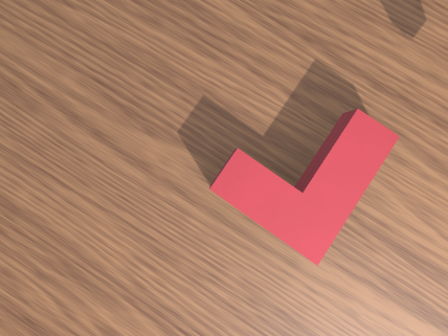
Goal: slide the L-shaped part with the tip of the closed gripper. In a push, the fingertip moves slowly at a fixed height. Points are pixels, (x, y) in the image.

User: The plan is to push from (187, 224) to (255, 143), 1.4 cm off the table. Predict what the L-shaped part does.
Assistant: It slides, and turns clockwise by about 35° (seen from above).
